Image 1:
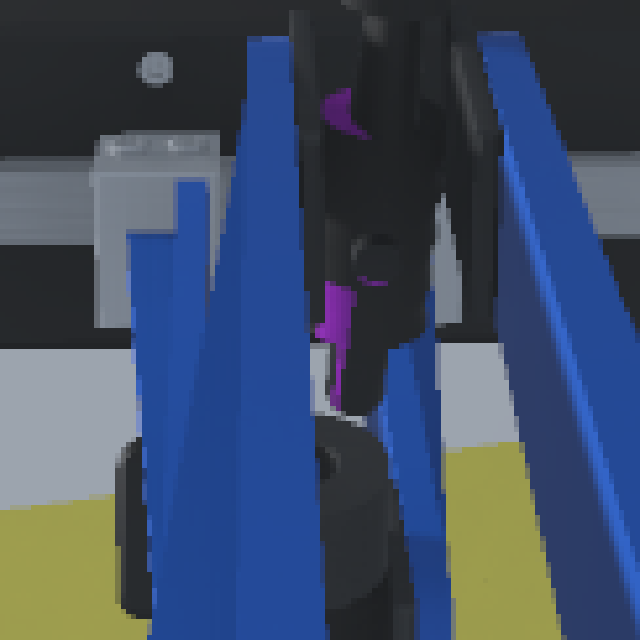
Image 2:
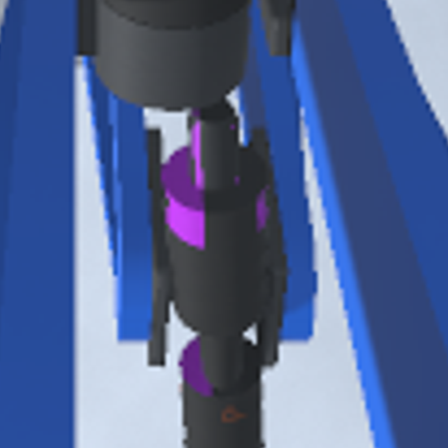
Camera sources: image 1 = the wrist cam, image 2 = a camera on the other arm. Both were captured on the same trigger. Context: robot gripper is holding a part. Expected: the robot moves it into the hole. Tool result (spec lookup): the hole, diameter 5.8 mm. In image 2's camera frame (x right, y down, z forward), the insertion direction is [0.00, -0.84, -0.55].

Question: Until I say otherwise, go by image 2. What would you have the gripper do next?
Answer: Tilt the part's rear end 4° left, pivoting on its tip. Shift the part 4.5 mm left and 1.4 mm to the far side. Then push it straight in.
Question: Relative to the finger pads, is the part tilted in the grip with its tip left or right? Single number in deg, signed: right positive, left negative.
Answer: -5
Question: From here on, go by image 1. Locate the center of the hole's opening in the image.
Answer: (304, 462)
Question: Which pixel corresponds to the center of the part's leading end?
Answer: (353, 404)
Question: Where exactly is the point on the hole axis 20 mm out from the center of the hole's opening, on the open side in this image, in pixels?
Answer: (305, 265)
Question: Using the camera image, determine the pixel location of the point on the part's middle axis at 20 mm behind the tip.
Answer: (374, 202)
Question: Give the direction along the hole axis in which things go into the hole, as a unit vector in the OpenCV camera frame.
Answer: [0.01, 0.90, 0.43]
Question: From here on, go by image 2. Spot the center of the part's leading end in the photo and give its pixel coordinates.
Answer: (212, 109)
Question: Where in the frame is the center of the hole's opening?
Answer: (170, 60)
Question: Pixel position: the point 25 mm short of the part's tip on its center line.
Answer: (218, 280)
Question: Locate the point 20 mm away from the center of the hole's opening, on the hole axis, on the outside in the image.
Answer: (163, 204)
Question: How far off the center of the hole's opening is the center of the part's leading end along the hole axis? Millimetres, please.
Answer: 4.8 mm
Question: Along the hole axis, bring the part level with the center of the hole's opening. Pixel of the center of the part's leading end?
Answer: (214, 72)
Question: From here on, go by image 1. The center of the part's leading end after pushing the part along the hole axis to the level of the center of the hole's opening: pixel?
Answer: (352, 449)
